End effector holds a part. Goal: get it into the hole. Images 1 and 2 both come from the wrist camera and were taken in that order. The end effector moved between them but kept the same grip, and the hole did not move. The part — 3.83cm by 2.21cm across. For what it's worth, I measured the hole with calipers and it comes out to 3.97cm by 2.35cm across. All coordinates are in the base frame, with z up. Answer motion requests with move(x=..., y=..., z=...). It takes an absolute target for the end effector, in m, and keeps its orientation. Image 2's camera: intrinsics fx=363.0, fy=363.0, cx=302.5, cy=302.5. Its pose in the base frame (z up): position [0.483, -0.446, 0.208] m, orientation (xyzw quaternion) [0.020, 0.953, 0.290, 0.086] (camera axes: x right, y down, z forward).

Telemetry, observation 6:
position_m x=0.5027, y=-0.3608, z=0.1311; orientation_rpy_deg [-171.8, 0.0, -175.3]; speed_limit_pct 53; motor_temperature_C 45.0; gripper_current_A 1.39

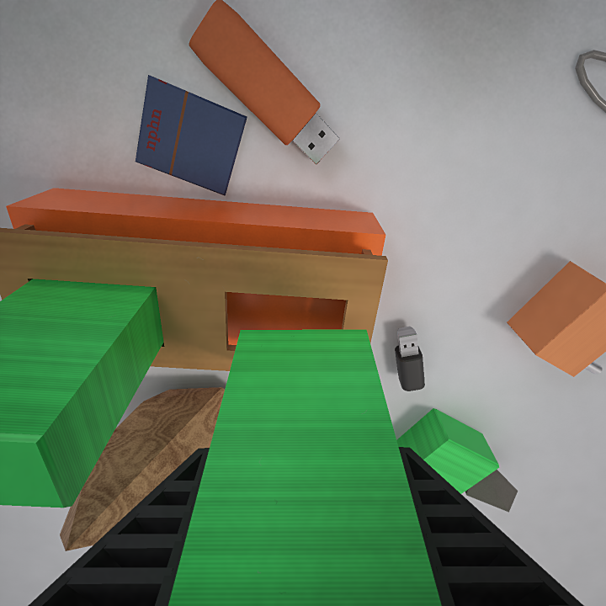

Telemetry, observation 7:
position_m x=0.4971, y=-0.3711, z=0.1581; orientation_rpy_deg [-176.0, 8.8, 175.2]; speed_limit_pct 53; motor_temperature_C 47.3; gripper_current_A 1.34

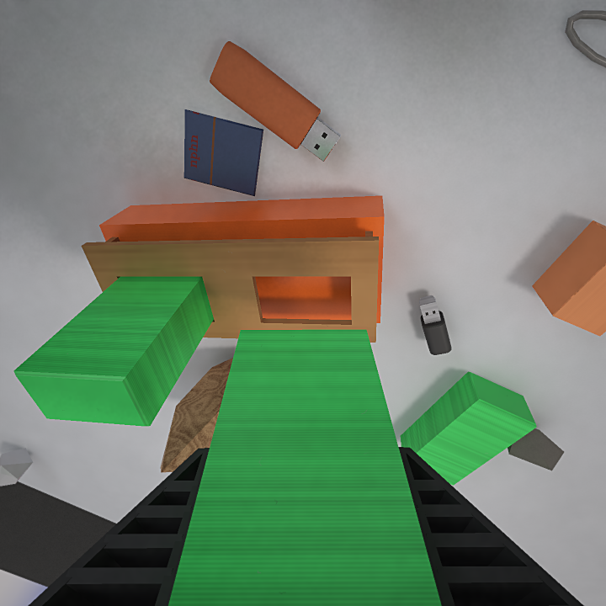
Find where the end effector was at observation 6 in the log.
x=0.5027, y=-0.3608, z=0.1311

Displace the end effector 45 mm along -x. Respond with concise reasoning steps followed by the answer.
Now at x=0.4971, y=-0.3711, z=0.1581
Move by x=-0.0450, y=0.0000, z=0.0000
x: 0.4971 - 0.0450 = 0.4521
y: -0.3711 + 0.0000 = -0.3711
z: 0.1581 + 0.0000 = 0.1581
Answer: move(x=0.4521, y=-0.3711, z=0.1581)
